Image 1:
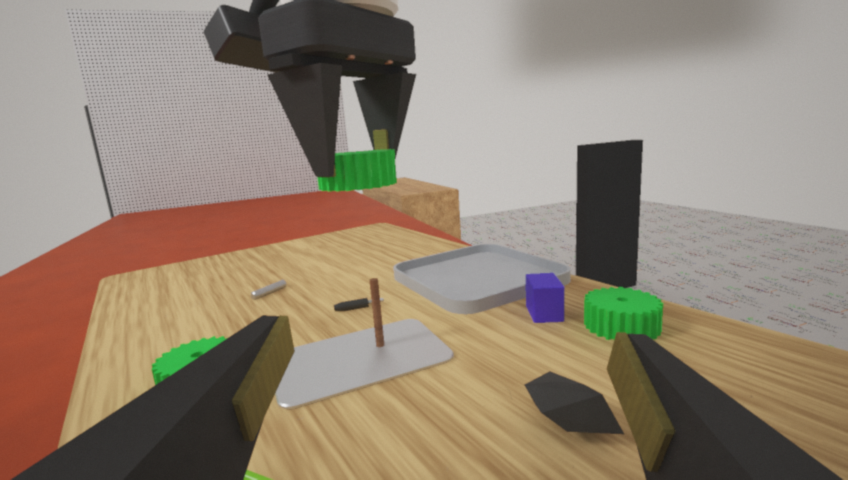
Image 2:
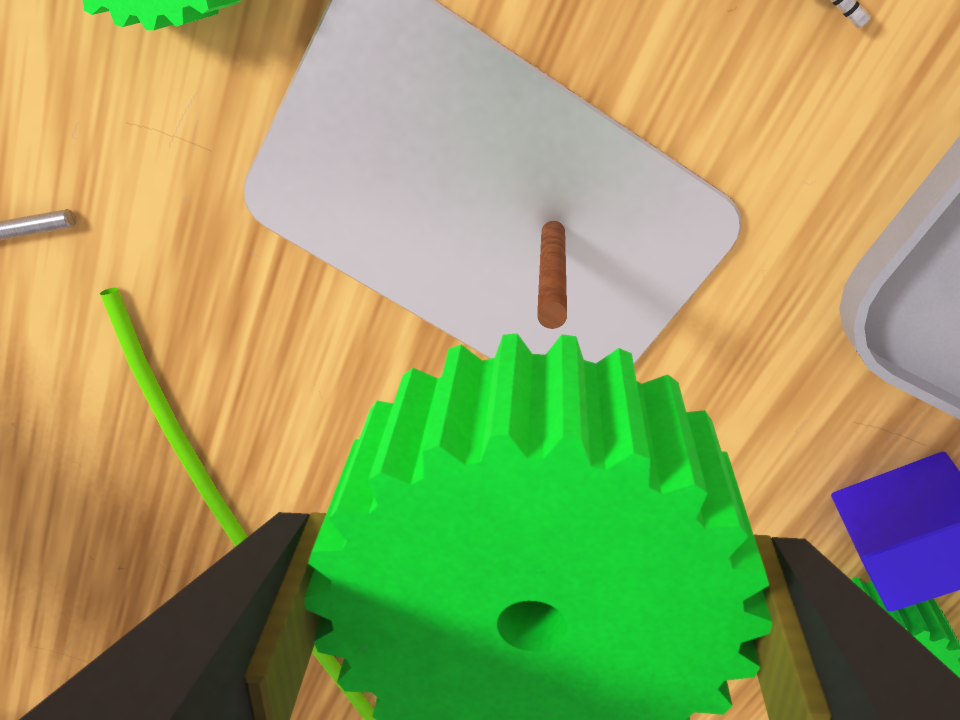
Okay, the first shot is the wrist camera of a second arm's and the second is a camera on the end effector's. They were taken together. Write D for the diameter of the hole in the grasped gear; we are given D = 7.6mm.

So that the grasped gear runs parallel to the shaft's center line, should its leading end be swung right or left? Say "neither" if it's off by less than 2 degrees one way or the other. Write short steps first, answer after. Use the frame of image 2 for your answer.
Leading end at [536, 503]
20 mm back along its center line: [532, 620]
If it were straight, that would be at [531, 620]
The difference has a component of 0.3 px right
At about 9.2 px/mm, that's 0.3 / 9.2 = 0.0 mm
Its rear end leans asin(0.0 / 20) = 0° that way
Final answer: neither
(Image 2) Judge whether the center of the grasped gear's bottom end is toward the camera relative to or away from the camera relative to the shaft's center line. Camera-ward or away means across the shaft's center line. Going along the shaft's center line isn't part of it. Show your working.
Image 2: leading end at [536, 503], shaft at [552, 315]
Image 1: leading end at [358, 185], shaft at [373, 279]
Let g be the gap along the axis, d the offset away from image 2's camera, and s the offset to the right in image 2
s ≈ -1.9 mm
In image 2 it looks 24.5 mm out along the axis: 0.43 g + 0.9 d + 0.01 s = 24.5
In image 1 it looks 60.4 mm out along the axis: 0.95 g - 0.21 d + 0.24 s = 60.4
Solving: g = 63.4 mm, d = -3.0 mm
Final answer: toward
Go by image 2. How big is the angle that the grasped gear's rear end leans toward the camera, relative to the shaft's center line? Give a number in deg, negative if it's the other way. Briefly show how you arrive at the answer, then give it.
Leading end at [536, 503]
20 mm back along its center line: [532, 620]
If it were straight, that would be at [531, 620]
The difference has a component of 0.1 px away from the camera
At about 6.64 px/mm, that's 0.1 / 6.64 = 0.0 mm
Its rear end leans asin(0.0 / 20) = 0° that way
Final answer: 0
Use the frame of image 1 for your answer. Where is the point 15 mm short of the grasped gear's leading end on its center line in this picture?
[355, 162]
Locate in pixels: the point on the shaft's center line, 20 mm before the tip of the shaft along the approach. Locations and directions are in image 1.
[370, 250]
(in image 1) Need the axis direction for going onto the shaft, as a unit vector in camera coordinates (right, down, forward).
[0.07, 0.97, 0.23]
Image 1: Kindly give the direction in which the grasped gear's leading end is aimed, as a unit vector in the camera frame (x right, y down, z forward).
[0.07, 0.97, 0.23]
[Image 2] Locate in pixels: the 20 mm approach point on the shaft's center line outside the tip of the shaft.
[551, 363]
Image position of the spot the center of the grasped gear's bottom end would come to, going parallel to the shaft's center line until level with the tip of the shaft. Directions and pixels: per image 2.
[543, 300]
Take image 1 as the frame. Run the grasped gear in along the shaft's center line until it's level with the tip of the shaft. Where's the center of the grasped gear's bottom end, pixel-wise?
[368, 279]
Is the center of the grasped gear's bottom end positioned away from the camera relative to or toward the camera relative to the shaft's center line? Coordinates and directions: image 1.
away
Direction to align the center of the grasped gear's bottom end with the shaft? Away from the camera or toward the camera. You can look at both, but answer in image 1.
toward
